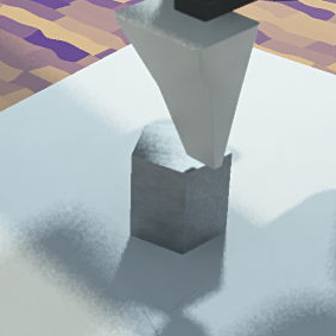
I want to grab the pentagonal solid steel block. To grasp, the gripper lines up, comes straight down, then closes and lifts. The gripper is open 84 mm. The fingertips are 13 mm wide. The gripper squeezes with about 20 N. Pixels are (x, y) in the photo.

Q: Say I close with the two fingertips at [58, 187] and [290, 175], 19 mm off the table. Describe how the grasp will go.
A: It's held firmly, and lifts cleanly.
